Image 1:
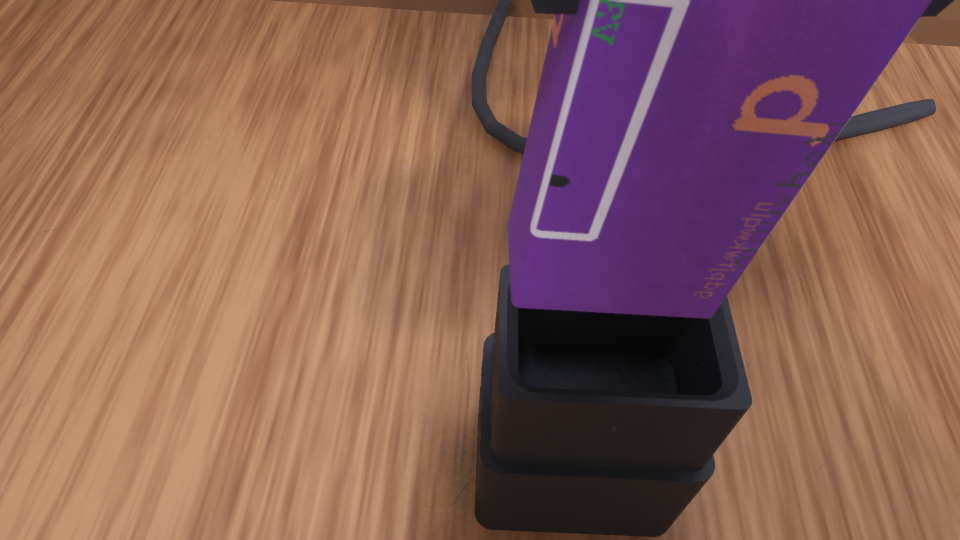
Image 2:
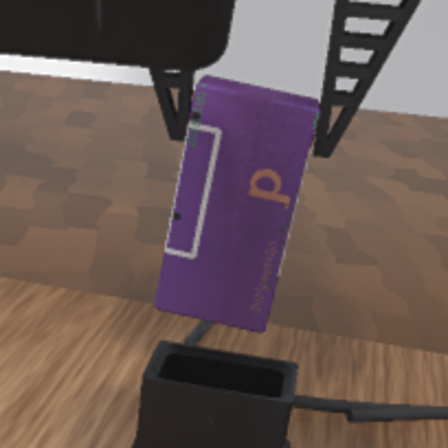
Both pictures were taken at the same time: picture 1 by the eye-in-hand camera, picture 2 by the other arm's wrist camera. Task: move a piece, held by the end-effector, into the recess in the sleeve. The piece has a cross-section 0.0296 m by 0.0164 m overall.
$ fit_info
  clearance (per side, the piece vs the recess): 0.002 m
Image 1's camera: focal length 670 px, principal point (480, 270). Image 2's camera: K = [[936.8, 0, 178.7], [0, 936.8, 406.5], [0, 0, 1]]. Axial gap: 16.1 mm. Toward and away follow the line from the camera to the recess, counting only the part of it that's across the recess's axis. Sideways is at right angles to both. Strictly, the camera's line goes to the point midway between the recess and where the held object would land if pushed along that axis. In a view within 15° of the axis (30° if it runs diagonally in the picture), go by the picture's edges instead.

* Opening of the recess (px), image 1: (618, 331)
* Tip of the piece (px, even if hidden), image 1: (606, 271)
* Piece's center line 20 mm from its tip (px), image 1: (647, 174)
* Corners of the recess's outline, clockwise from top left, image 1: (518, 278), (706, 287), (729, 390), (519, 380)
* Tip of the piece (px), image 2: (211, 311)
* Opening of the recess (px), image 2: (222, 369)
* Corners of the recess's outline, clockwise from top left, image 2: (169, 345), (286, 365), (281, 396), (155, 374)
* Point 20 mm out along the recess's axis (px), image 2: (232, 301)
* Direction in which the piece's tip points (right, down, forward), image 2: [-0.19, 0.87, 0.46]
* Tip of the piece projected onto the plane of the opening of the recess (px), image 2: (204, 366)
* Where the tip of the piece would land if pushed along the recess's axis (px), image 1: (588, 330)
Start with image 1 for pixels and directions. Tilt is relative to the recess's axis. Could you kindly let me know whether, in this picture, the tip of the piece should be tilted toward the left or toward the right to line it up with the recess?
The tip should be tilted toward the right.
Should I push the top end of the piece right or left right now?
Left
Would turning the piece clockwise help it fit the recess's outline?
Yes.
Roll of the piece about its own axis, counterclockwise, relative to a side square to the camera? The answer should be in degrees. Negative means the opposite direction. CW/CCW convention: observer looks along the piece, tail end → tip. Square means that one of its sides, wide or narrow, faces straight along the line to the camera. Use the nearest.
25
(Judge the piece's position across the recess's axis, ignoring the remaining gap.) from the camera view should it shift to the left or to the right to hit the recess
to the right
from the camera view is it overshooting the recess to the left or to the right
to the left
